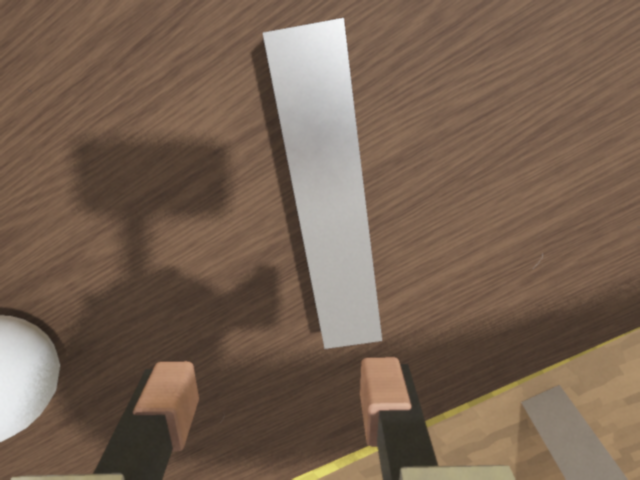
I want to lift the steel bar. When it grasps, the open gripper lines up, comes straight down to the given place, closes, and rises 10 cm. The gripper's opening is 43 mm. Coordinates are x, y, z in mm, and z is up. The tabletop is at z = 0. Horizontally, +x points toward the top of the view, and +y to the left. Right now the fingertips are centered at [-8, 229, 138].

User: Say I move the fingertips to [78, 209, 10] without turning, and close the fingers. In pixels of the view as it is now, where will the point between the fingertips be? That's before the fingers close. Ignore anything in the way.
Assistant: [334, 26]

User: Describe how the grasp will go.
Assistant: A finger hits the steel bar on the way in.

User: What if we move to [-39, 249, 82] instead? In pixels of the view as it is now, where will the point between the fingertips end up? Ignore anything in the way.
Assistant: [243, 337]
